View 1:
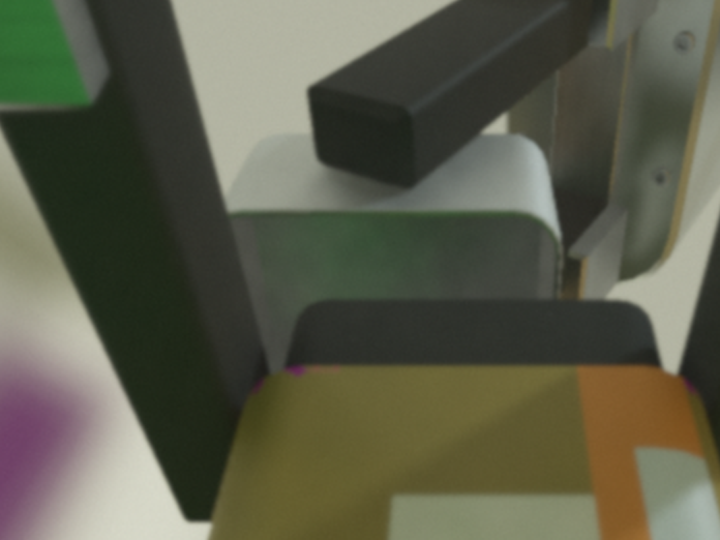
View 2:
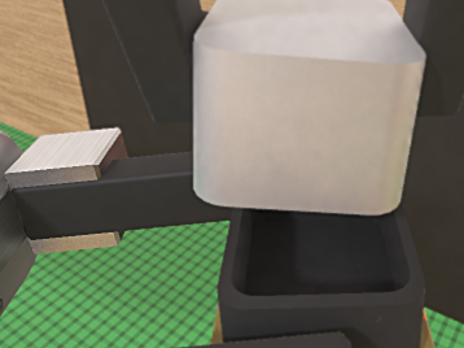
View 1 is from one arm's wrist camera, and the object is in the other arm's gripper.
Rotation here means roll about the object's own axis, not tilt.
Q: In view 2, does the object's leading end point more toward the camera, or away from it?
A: away

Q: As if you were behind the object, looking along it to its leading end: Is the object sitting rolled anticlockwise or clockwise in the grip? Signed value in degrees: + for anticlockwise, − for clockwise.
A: 0
